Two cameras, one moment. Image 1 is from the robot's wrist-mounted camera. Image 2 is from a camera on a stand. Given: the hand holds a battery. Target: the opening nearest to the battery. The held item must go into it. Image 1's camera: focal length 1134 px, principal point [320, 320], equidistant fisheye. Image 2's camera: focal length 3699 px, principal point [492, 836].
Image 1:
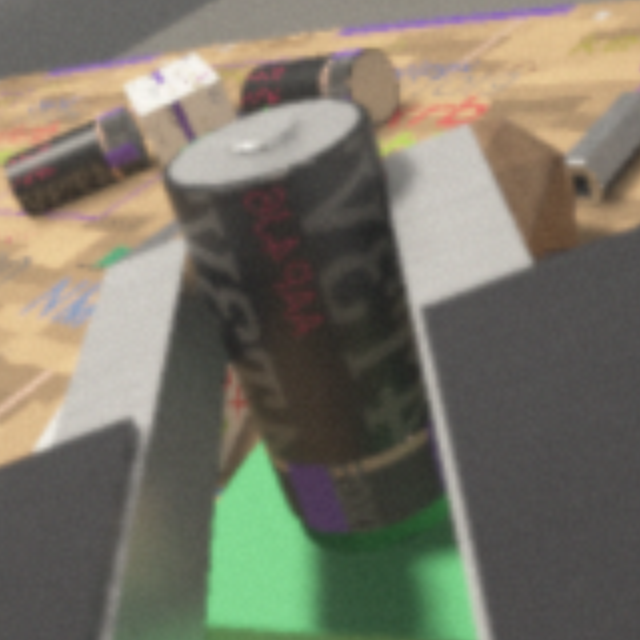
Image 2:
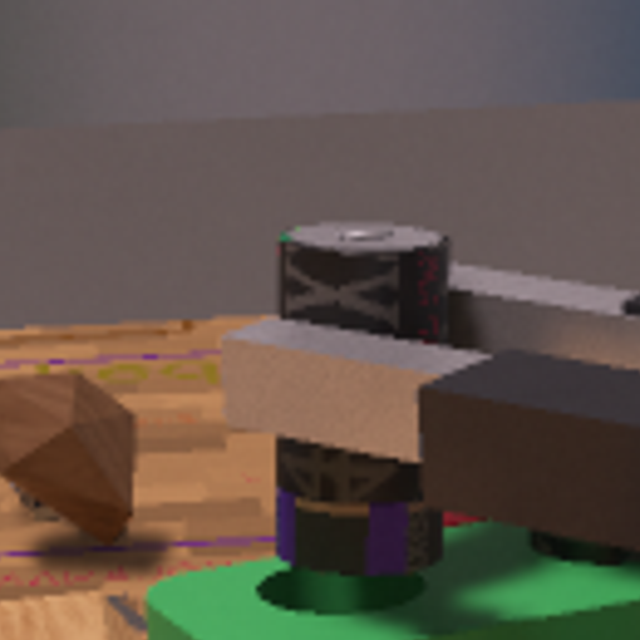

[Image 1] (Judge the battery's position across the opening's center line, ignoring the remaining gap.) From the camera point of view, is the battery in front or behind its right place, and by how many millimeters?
In front, 4 mm
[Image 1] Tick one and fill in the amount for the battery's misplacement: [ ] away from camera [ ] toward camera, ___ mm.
Toward camera, 4 mm
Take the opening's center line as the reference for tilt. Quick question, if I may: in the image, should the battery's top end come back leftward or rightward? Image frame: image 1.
It should come back 5° leftward.
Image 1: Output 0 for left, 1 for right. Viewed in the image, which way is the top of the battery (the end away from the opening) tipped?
1
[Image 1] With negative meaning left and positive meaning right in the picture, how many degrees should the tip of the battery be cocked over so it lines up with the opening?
5°
